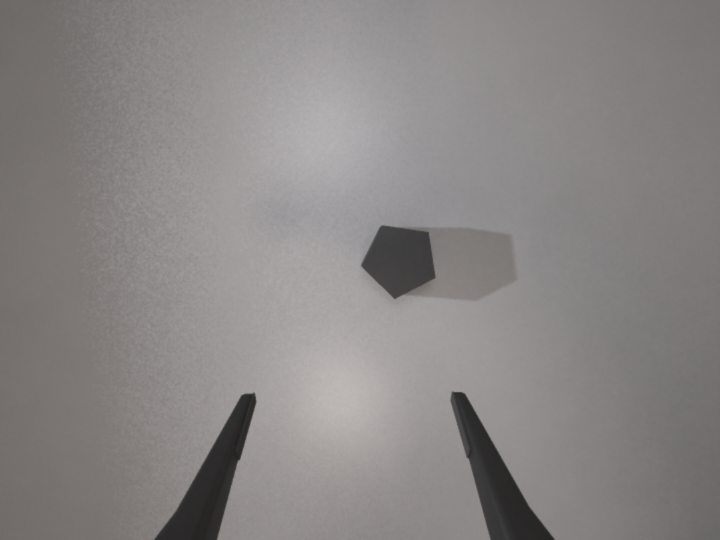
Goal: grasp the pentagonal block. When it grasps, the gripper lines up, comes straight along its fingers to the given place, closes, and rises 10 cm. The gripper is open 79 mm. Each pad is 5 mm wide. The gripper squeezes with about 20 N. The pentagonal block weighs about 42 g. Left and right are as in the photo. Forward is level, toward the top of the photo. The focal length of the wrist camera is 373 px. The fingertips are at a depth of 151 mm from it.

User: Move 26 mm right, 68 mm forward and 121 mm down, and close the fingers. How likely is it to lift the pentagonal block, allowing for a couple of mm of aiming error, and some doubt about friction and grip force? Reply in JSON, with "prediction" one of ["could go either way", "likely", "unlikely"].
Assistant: {"prediction": "likely"}

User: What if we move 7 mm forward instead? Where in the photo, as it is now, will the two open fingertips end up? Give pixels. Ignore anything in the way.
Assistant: (255, 379) and (451, 378)

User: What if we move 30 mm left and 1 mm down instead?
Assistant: (180, 396) and (376, 395)

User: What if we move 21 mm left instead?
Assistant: (204, 397) and (400, 395)

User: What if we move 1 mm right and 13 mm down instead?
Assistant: (266, 384) and (445, 383)

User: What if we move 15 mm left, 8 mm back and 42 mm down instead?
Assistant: (248, 379) and (400, 378)

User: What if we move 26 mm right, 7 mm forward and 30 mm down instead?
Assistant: (325, 356) and (487, 355)

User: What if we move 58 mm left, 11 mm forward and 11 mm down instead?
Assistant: (125, 363) and (310, 362)

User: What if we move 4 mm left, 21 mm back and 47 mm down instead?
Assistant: (272, 399) and (420, 398)
